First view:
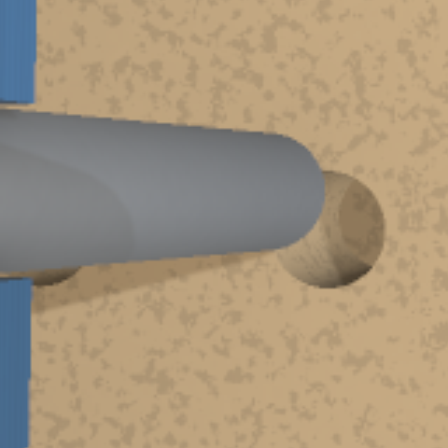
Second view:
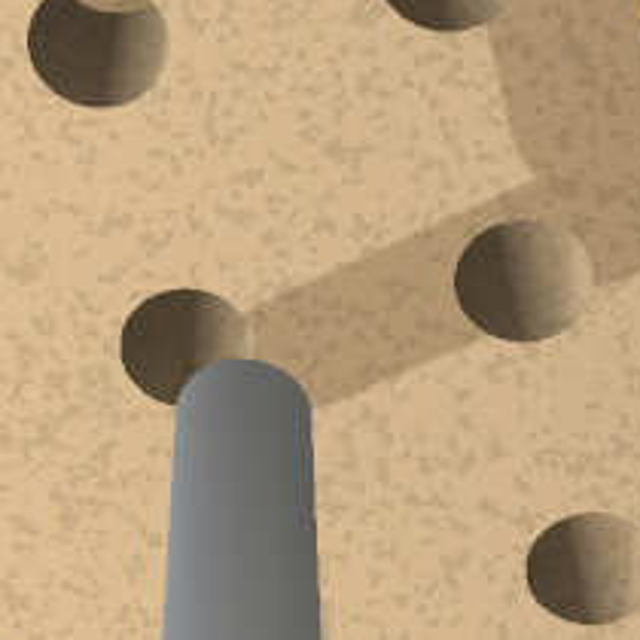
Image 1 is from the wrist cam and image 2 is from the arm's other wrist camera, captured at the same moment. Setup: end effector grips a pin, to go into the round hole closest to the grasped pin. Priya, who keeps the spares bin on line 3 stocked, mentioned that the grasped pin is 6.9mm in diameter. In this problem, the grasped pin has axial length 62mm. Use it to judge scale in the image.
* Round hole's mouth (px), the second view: (187, 348)
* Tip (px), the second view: (243, 416)
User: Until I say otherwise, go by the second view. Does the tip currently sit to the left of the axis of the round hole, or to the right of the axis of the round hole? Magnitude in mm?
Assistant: Right, 3.0 mm
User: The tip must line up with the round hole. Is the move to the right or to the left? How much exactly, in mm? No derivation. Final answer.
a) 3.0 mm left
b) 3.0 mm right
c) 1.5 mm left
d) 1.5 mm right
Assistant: a
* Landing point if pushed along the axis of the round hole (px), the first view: (287, 189)
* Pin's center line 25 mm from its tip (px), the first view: (64, 190)
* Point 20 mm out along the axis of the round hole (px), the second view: (172, 605)
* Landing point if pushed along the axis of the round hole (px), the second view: (243, 379)
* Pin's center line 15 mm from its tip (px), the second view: (241, 628)
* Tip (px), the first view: (267, 191)
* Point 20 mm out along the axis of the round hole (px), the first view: (189, 255)
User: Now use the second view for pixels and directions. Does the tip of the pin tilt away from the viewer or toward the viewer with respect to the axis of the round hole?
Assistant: Toward
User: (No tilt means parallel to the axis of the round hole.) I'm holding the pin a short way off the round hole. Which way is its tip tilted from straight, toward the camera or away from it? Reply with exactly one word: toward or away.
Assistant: toward
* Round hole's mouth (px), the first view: (327, 229)
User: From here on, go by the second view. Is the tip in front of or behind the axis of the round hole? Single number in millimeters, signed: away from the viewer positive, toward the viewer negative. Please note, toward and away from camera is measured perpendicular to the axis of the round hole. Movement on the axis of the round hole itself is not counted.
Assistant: 1.7
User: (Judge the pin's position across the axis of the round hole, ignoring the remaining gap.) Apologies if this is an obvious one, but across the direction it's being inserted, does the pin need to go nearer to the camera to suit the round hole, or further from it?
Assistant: nearer
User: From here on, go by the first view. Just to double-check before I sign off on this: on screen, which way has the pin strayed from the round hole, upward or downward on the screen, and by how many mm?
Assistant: Upward, 2.8 mm
